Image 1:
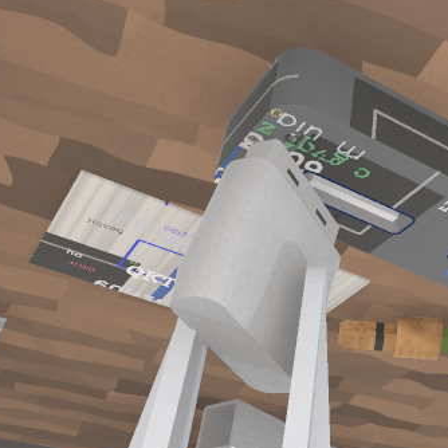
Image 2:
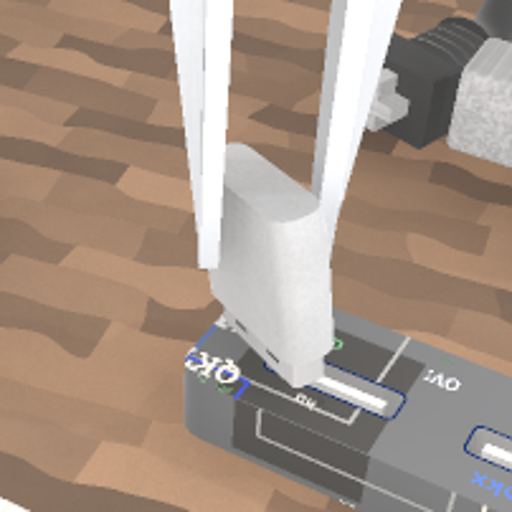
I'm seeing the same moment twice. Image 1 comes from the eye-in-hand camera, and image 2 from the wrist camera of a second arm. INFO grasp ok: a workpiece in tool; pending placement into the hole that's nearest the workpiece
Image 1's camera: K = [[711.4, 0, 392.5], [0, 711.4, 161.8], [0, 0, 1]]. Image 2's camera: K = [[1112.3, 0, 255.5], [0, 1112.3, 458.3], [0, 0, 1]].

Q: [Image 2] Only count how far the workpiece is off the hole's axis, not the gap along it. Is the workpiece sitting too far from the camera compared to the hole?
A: Yes
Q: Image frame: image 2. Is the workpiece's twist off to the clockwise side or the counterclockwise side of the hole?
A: clockwise
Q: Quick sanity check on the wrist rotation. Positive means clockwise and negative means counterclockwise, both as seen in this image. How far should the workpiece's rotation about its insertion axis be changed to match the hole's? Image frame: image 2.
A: -30°
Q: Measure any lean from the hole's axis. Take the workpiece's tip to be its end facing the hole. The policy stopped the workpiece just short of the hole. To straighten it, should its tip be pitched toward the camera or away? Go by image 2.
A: Its tip should be pitched away from the camera.
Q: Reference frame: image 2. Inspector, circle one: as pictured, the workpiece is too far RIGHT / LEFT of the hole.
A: Left
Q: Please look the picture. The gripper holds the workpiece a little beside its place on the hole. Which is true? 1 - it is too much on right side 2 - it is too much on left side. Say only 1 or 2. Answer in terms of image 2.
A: 2
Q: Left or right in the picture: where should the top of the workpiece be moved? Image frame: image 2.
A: Right
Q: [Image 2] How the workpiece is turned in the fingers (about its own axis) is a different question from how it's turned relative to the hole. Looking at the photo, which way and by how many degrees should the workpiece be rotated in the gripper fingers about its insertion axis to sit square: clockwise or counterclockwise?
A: clockwise, 26°
